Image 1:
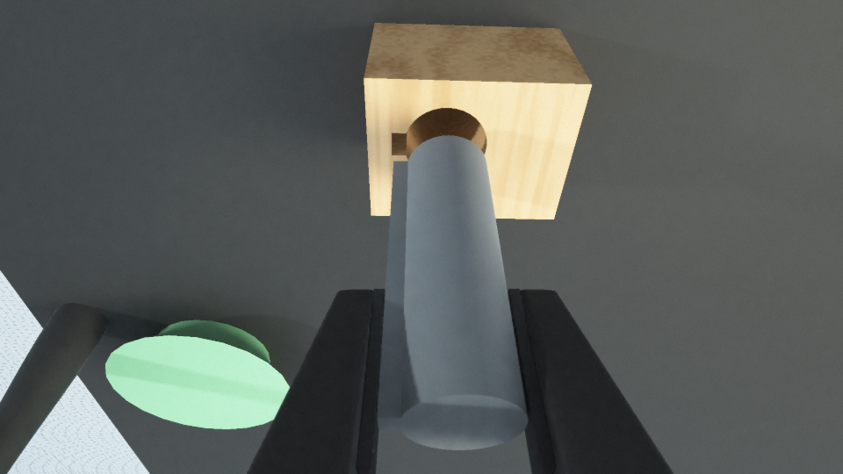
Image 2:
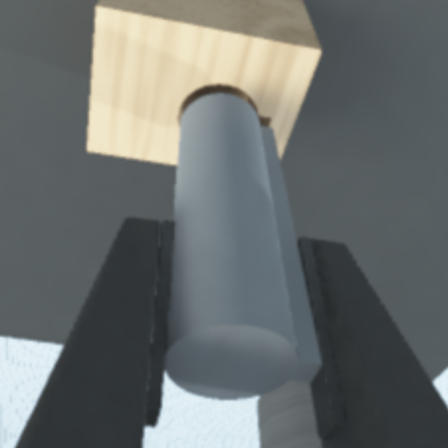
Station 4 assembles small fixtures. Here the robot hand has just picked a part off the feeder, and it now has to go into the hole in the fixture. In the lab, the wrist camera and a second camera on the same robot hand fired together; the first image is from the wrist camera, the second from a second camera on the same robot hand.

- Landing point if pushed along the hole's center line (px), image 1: (445, 152)
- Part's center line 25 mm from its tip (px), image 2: (222, 191)
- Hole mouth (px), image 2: (218, 119)
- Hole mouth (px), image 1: (445, 145)
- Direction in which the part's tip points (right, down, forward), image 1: [0.00, -0.71, 0.71]
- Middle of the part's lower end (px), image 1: (446, 169)
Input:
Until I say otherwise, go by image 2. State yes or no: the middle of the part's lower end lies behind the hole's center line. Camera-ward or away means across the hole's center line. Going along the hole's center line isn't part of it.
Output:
No
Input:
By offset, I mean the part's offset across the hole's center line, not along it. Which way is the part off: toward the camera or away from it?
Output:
Toward the camera, 2.2 mm.
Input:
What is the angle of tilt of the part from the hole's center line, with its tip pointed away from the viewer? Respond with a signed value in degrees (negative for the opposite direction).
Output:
2
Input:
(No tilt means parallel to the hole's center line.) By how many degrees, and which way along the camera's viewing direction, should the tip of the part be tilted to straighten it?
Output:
2° toward the camera
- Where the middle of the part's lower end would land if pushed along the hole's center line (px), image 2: (219, 112)
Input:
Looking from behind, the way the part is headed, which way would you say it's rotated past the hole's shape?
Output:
Counterclockwise.
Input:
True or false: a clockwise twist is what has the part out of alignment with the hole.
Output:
False
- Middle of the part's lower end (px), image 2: (219, 128)
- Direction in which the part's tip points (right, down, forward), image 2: [-0.01, -0.61, 0.79]
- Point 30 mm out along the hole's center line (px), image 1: (450, 220)
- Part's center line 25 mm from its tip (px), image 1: (451, 239)
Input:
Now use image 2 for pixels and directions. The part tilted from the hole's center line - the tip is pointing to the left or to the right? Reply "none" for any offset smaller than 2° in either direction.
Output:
none
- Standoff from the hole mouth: 7.7 mm
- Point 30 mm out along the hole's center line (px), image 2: (220, 194)
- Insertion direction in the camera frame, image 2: [0.00, -0.65, 0.76]
